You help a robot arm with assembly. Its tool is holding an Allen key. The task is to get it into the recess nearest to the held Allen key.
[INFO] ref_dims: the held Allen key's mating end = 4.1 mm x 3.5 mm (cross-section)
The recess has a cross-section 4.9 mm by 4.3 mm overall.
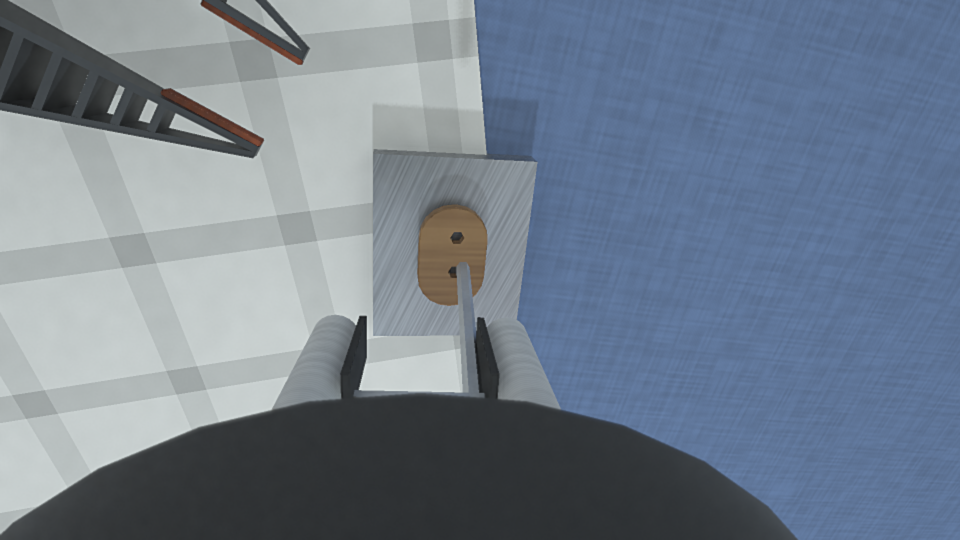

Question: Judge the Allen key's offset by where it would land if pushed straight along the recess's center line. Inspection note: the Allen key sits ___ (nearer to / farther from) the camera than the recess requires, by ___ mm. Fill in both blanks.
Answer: Farther from, 3.0 mm

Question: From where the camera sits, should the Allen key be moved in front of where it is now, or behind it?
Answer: in front

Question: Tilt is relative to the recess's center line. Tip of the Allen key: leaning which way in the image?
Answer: Right

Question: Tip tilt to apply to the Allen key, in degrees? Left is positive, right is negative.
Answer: +5°

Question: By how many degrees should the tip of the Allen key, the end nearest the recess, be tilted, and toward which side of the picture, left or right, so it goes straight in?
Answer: 5° to the left

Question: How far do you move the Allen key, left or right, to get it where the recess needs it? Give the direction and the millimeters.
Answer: 1.1 mm right

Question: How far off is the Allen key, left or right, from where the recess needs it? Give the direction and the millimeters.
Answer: 1.1 mm left

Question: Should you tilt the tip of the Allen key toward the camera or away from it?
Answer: toward

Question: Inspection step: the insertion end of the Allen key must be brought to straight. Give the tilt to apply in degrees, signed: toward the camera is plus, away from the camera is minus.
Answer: 2°
